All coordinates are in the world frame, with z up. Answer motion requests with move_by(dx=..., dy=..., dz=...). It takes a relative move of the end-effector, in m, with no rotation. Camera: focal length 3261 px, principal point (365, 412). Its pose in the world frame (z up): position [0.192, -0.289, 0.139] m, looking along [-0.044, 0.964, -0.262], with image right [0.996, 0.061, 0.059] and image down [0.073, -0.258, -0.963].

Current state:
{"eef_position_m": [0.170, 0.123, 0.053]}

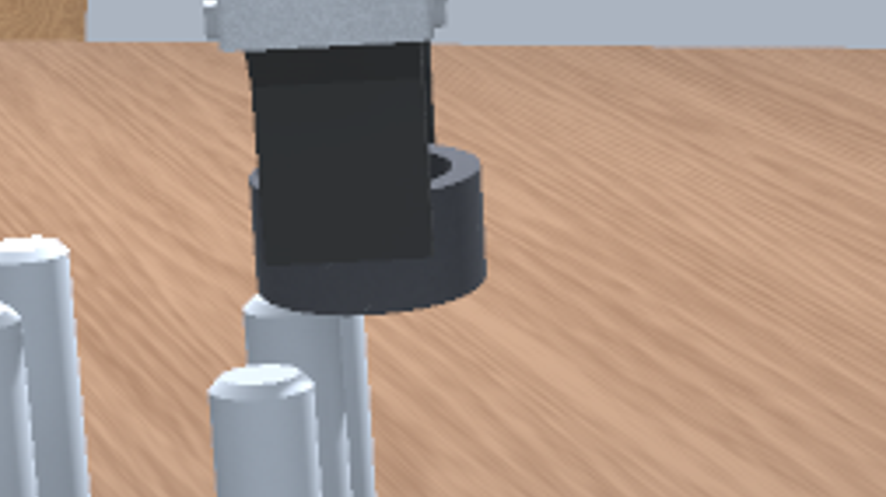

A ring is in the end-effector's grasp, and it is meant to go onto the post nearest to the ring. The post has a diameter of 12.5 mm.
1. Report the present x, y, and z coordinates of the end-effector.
[0.170, 0.123, 0.053]
